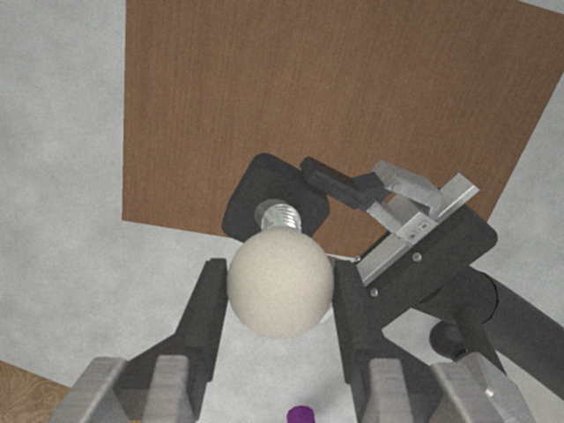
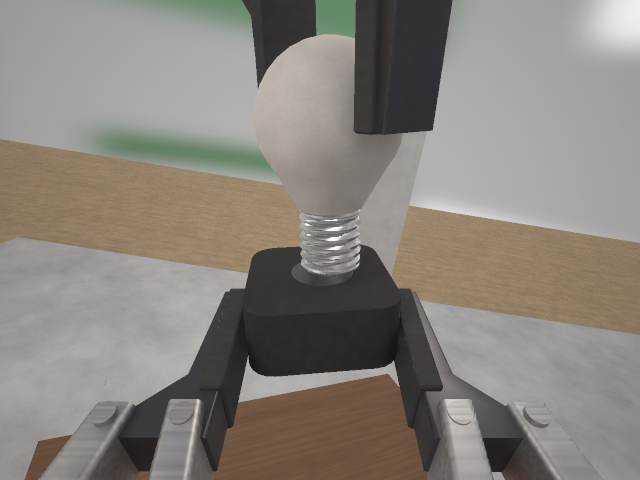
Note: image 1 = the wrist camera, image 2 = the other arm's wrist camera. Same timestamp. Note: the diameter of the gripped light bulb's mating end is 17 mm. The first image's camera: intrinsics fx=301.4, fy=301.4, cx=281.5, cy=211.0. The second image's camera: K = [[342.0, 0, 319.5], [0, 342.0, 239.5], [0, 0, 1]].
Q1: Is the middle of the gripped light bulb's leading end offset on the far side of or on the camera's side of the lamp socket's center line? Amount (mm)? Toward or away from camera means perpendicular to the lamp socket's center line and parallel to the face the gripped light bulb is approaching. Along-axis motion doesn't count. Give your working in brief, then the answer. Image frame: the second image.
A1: The second image: leading end at x=330, y=263, lamp socket at x=322, y=270
The first image: leading end at x=281, y=219, lamp socket at x=274, y=216
Let g be the gap along the axis, d the offset away from the second image's camera, and s the offset to the right in the second image
s ≈ 2.4 mm
In the second image it looks 1.9 mm out along the axis: 0.89 g + 0.45 d - 0.01 s = 1.9
In the first image it looks 3.2 mm across the axis (right is positive): -0.84 d + 0.54 s = 3.2
Solving: g = 3.3 mm, d = -2.3 mm
=> 2.3 mm to the camera's side
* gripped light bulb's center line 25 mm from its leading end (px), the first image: x=280, y=255
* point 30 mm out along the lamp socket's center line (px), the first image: x=271, y=260
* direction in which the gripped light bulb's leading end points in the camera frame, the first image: [0.01, -0.53, 0.85]
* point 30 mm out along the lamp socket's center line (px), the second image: x=320, y=167
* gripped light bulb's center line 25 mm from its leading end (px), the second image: x=329, y=175
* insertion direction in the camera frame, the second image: [0.02, 0.93, 0.37]
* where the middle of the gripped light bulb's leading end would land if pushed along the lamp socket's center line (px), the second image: x=330, y=274
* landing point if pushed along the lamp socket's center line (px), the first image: x=281, y=215
